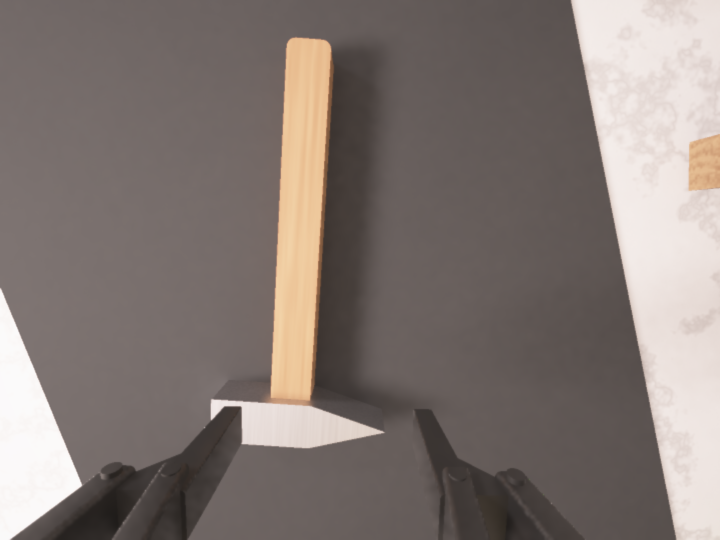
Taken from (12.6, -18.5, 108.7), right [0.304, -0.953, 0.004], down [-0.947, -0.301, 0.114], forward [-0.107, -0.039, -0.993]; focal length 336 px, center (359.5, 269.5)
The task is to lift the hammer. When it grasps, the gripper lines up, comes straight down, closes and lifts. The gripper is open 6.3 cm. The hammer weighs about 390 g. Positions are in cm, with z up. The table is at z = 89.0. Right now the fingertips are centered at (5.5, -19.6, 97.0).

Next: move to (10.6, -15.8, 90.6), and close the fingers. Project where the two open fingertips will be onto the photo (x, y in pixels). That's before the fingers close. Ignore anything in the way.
(240, 250) and (357, 252)

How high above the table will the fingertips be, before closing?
1.6 cm

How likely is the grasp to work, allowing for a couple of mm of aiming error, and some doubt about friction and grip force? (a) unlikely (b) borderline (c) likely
b
